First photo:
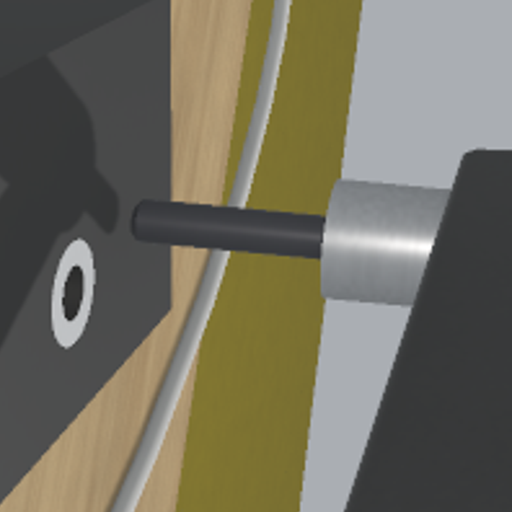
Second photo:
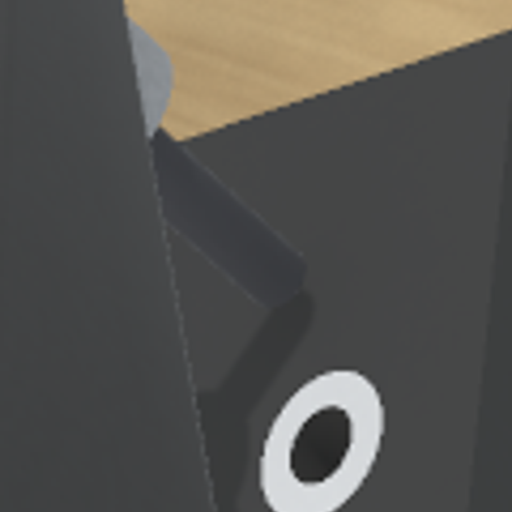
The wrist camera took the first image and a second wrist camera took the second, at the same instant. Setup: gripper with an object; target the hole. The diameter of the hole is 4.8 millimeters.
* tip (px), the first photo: (135, 219)
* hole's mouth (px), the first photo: (73, 293)
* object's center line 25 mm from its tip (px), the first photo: (407, 245)
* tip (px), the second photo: (285, 284)
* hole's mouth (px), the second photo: (321, 445)
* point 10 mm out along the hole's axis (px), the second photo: (206, 364)
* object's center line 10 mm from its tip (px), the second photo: (184, 194)
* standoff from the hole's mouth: 1.8 mm
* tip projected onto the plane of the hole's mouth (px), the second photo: (304, 298)
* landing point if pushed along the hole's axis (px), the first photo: (116, 218)
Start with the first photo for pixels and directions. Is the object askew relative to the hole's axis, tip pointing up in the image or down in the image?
up
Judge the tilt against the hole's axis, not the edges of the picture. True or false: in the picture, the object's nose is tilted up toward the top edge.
True
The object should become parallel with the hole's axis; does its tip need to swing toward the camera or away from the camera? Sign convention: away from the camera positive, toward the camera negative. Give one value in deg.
4
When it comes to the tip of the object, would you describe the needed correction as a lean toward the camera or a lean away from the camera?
Away
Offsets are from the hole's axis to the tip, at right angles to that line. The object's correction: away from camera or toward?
Toward the camera.
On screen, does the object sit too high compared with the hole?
Yes
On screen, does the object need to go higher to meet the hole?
No
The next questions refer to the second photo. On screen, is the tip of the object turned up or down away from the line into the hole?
down
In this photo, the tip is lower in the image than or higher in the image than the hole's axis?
higher
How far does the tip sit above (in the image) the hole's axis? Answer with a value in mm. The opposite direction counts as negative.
6.4
